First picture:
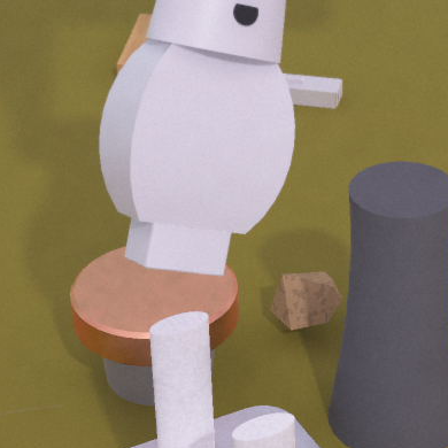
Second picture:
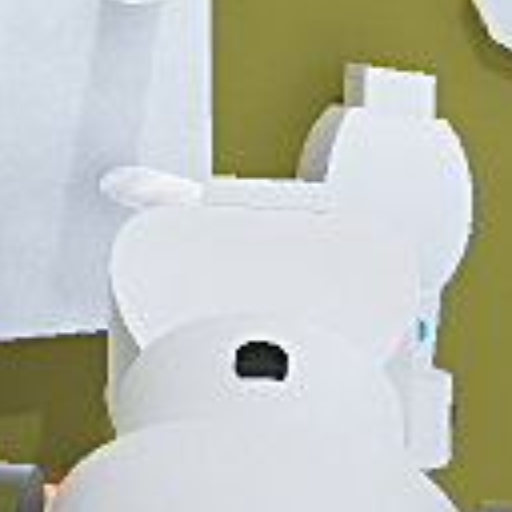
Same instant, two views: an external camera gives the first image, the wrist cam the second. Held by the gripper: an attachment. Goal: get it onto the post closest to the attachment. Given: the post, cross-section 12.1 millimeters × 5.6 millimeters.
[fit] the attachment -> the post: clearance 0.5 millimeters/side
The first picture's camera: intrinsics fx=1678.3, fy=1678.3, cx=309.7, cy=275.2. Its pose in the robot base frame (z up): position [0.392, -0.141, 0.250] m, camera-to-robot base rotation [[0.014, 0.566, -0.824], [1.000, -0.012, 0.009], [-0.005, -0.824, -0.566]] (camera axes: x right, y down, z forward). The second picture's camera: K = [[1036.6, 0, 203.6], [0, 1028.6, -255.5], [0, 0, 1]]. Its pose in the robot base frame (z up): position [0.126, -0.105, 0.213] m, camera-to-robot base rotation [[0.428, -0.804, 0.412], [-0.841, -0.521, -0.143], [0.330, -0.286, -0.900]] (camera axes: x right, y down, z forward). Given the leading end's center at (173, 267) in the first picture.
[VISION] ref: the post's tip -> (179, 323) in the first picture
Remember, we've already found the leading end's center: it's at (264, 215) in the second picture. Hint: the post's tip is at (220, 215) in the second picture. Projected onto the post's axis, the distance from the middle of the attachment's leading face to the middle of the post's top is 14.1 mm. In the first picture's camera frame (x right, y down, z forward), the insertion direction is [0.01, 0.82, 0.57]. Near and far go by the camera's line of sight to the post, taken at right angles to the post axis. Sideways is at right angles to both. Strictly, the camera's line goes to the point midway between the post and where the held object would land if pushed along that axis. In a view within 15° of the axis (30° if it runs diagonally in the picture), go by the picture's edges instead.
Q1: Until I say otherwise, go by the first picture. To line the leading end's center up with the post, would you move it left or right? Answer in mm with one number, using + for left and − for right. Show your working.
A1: Leading end at (173, 267), post at (179, 323)
Gap along the axis ≈ 14.1 mm
Pushed straight on, it lands at (177, 328)
Its miss has a component of 1.8 px left
Scale that way ≈ 5.28 px/mm
Offset = 1.8 / 5.28 = 0.3 mm
Answer: -0.3

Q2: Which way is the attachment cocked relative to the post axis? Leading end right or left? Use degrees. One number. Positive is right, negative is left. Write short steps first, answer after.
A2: Leading end at (173, 267)
30 mm back along its center line: (203, 107)
If it were straight, that would be at (164, 124)
The difference has a component of 40.3 px right
At about 5.61 px/mm, that's 40.3 / 5.61 = 7.2 mm
Its tail end leans asin(7.2 / 30) = 14° that way, so its leading end points left
Answer: -14

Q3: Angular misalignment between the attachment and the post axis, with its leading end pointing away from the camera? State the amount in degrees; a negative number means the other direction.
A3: -26

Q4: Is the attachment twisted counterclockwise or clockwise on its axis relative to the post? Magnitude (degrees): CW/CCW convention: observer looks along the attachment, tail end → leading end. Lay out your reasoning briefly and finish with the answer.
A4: Across its leading end, its midline runs from (134, 262) to (212, 271)
Matched to the post, that would run from (134, 262) to (212, 271)
So it's rolled about 0°
Answer: 0°

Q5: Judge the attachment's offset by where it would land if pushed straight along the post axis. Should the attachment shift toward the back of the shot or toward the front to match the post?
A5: Toward the back
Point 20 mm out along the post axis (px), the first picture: (173, 235)
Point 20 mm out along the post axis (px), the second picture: (275, 234)
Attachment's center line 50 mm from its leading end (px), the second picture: (257, 487)
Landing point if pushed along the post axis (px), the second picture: (226, 203)

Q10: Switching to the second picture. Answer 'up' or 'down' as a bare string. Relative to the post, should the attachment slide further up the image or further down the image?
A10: down

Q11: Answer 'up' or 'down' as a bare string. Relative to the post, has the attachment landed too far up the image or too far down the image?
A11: up
